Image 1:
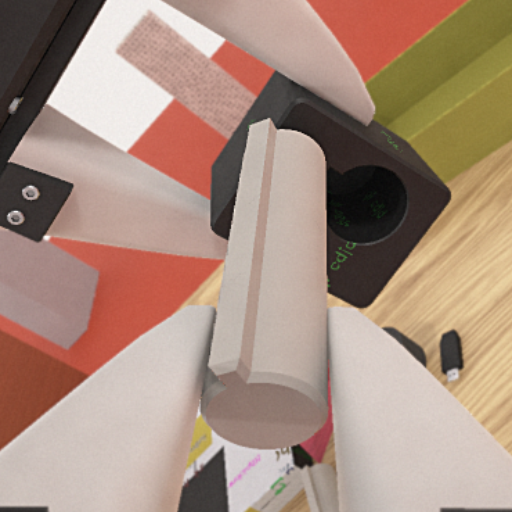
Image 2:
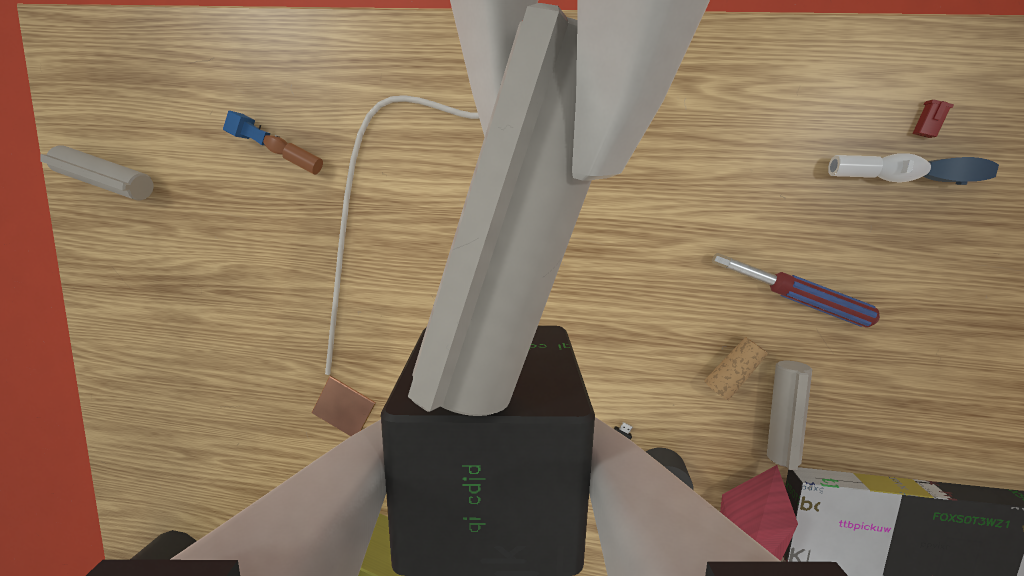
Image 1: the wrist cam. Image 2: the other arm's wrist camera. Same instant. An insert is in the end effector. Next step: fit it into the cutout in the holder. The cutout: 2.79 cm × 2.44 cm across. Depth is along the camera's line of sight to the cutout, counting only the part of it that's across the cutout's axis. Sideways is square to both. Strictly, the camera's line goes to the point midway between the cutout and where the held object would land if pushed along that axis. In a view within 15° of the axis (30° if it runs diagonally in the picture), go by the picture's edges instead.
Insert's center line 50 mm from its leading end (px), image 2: (536, 165)
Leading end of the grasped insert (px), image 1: (284, 161)
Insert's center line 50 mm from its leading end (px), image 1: (272, 310)
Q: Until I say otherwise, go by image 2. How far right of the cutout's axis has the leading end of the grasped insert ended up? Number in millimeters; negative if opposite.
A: -2.8
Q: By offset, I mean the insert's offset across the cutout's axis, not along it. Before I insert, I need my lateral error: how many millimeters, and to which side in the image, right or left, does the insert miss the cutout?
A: 2.8 mm, left
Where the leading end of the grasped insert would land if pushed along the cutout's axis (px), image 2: (460, 402)
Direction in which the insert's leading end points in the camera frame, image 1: [0.01, -0.56, 0.83]
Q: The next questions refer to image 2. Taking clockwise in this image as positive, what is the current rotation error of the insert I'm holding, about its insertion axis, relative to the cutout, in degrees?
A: +31°
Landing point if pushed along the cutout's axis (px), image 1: (283, 157)
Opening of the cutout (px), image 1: (366, 206)
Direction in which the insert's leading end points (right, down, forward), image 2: [-0.32, 0.92, 0.24]
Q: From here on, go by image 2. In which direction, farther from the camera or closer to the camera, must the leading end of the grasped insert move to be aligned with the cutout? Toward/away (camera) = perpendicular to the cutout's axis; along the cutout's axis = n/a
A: Farther
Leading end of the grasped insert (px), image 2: (460, 389)
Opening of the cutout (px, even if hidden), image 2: (471, 349)
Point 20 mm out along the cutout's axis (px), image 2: (470, 281)
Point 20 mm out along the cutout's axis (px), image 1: (384, 239)
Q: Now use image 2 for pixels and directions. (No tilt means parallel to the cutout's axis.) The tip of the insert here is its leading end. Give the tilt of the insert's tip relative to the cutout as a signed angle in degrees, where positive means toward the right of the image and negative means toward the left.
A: -18°
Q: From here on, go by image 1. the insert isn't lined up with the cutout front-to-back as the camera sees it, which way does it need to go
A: back, away from the camera
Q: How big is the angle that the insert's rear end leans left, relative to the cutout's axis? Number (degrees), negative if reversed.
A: +14
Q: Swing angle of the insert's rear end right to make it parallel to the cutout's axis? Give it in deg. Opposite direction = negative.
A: +14
